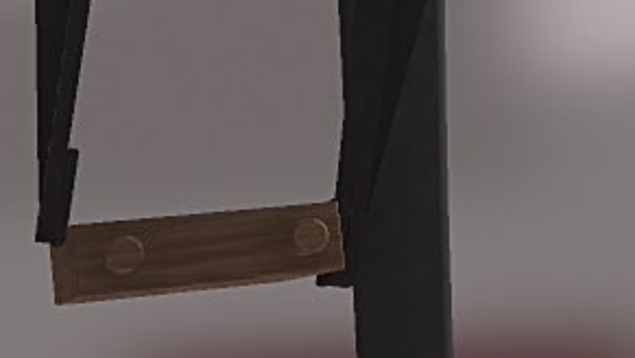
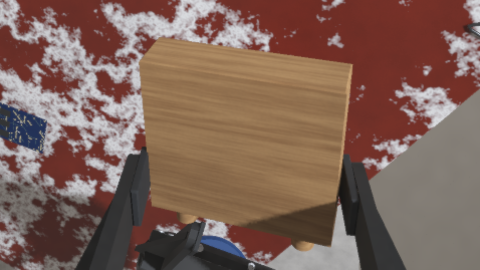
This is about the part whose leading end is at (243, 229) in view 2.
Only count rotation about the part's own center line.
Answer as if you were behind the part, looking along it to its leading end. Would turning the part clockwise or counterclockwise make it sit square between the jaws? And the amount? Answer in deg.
counterclockwise, 14°

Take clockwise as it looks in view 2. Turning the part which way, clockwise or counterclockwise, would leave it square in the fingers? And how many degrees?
counterclockwise, 14°

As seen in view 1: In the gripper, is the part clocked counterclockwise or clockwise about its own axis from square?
counterclockwise
